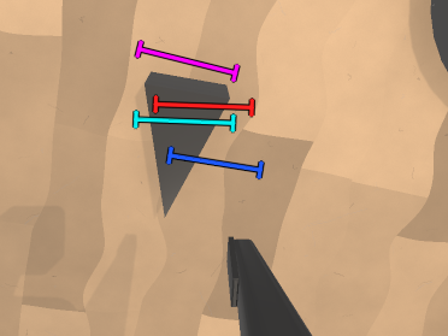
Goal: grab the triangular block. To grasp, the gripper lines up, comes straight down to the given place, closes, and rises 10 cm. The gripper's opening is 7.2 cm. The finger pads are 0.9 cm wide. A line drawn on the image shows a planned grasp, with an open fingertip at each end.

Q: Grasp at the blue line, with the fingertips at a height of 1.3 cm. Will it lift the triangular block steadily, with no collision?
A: No
